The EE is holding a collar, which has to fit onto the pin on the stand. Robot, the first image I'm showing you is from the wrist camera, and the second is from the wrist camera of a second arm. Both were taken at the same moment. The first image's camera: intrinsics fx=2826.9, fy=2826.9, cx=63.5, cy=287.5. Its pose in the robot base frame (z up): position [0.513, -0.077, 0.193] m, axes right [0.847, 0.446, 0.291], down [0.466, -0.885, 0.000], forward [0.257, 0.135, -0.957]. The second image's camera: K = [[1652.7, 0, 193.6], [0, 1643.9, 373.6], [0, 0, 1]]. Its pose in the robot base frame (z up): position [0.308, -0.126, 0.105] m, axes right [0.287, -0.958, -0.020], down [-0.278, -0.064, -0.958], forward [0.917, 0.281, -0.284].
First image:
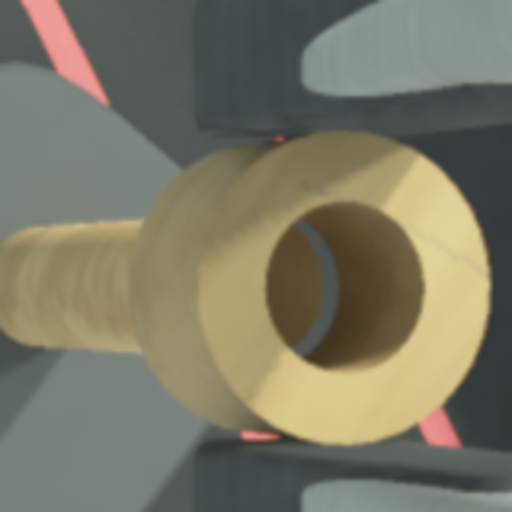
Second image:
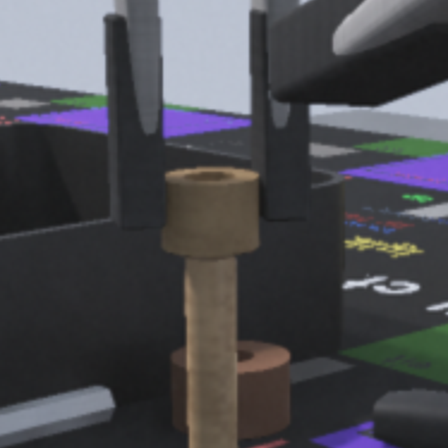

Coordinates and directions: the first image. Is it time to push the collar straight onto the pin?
Yes. It's lined up and straight, so guide it straight on.
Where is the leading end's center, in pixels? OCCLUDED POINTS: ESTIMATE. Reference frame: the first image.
[264, 288]
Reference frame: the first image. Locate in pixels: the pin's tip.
[254, 286]
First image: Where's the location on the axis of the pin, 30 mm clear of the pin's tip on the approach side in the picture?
[490, 286]
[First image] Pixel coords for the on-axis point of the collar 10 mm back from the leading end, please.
[332, 287]
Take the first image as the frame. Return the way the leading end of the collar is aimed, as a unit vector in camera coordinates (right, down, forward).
[-0.29, 0.01, 0.96]
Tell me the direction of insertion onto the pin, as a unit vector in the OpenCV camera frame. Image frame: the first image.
[-0.29, 0.00, 0.96]
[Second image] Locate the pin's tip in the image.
[210, 255]
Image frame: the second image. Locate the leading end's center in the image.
[210, 247]
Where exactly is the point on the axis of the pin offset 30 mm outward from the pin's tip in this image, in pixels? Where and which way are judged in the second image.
[206, 70]
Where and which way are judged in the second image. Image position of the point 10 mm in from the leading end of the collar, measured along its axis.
[209, 186]
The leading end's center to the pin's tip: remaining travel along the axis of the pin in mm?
1.4 mm
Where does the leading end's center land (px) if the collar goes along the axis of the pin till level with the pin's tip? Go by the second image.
[210, 255]
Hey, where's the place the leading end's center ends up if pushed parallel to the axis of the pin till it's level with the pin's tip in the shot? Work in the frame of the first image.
[255, 288]
